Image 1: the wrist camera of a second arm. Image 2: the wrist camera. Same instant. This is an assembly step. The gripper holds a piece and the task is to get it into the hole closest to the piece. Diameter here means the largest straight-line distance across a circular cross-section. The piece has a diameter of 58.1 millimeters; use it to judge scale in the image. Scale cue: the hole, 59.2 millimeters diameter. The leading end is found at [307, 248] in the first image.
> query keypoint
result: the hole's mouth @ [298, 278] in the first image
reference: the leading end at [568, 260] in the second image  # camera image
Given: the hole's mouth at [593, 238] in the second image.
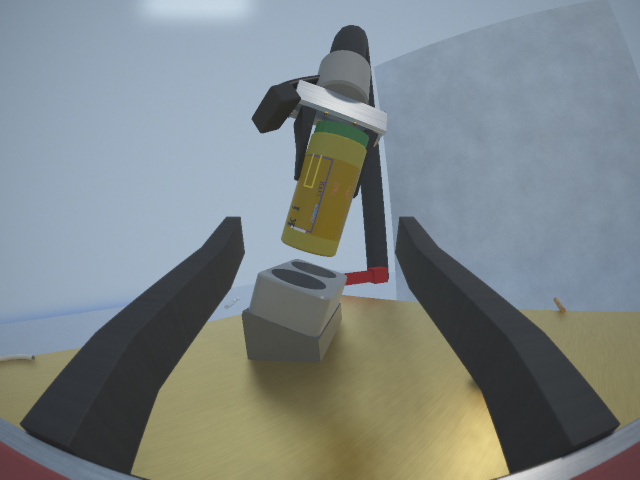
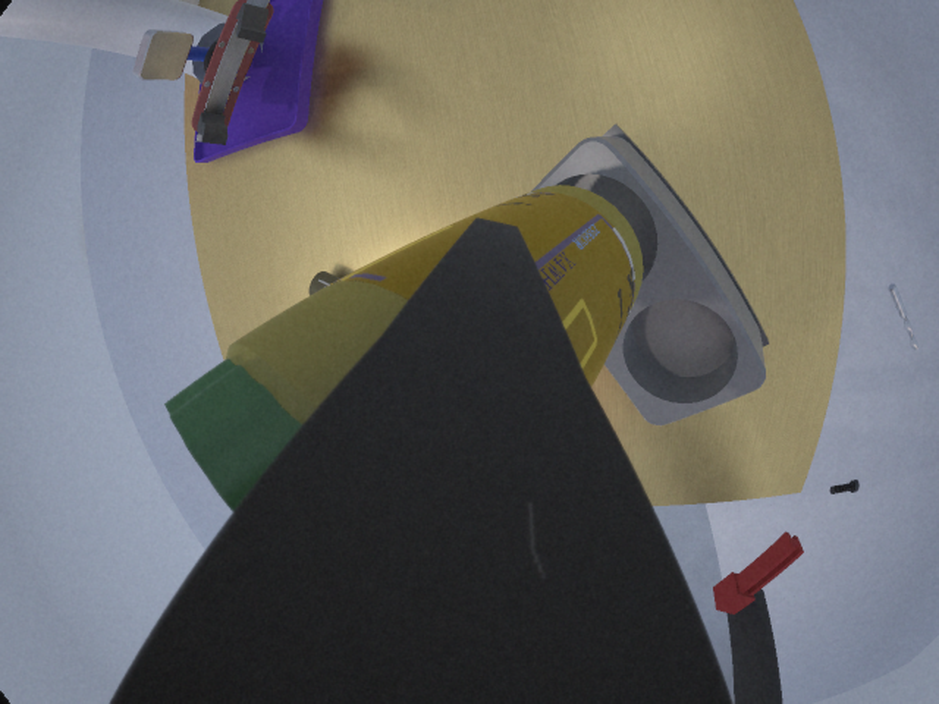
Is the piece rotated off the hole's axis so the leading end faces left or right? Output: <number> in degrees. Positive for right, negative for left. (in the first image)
0

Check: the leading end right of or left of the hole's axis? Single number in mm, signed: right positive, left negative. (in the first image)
0

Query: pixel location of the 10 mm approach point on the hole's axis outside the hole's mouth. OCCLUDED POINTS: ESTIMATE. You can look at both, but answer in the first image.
[301, 269]

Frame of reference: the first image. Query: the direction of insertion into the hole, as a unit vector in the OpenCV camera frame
[-0.29, 0.95, 0.10]

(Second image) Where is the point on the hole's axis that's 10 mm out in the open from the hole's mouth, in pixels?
[586, 244]

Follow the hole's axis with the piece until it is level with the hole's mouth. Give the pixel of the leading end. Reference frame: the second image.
[592, 237]

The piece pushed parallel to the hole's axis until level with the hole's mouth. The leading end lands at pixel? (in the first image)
[298, 278]
